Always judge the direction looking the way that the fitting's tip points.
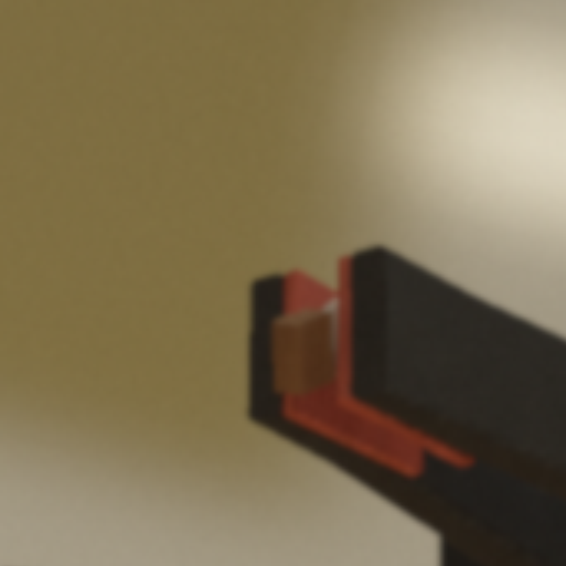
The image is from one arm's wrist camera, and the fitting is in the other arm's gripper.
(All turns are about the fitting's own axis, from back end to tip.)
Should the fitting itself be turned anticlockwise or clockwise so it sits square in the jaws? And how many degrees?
Clockwise, 18 degrees
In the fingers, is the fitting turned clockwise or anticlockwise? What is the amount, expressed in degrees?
Anticlockwise, 18 degrees
